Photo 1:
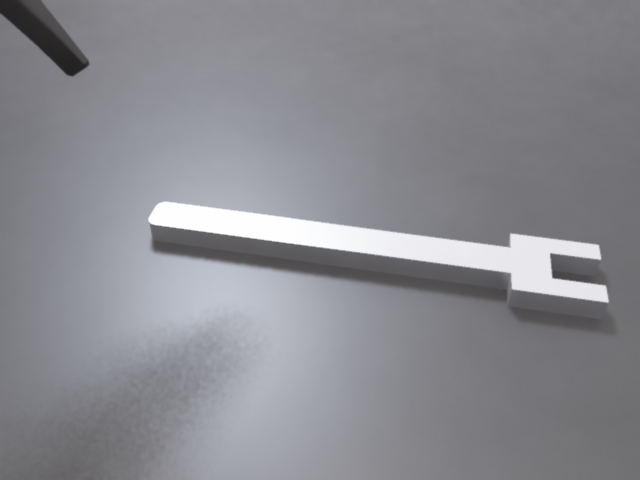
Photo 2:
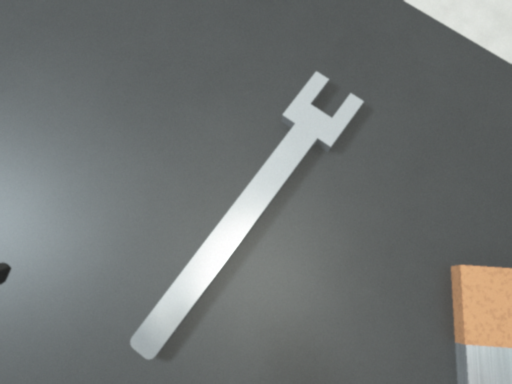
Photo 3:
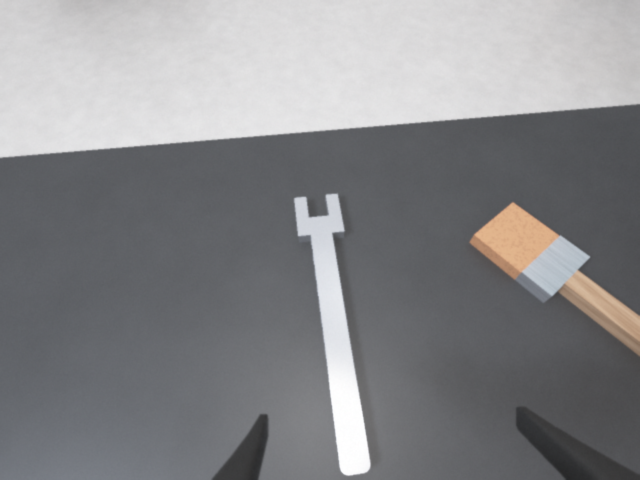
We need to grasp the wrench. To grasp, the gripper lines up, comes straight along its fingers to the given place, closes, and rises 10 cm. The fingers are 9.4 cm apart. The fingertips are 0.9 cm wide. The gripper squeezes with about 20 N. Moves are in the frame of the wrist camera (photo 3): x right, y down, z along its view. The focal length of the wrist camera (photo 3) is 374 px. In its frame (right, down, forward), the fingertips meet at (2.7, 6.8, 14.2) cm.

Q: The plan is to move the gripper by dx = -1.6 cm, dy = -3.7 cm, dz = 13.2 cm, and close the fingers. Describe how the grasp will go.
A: The fingers miss it, and close on air.

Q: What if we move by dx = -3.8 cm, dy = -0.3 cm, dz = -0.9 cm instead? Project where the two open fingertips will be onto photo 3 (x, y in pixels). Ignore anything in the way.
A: (158, 429) and (423, 421)

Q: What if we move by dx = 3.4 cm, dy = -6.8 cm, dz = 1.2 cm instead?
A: (355, 242) and (583, 237)
